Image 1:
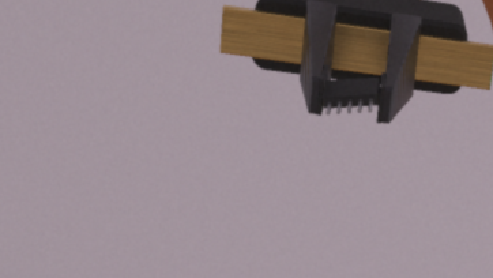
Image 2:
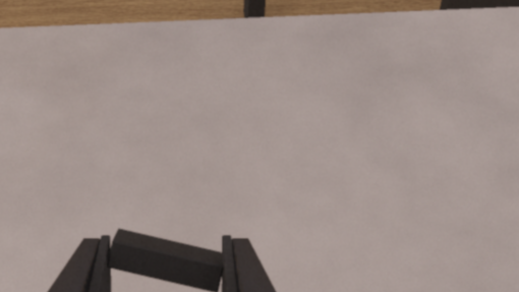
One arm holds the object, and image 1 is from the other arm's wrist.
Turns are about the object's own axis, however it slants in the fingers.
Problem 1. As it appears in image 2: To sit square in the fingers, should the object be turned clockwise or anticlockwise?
anticlockwise
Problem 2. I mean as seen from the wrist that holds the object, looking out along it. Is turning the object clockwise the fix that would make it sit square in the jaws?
no
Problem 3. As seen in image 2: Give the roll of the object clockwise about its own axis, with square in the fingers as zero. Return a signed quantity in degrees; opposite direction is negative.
13
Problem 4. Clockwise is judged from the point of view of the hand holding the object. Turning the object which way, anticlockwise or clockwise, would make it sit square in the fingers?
anticlockwise
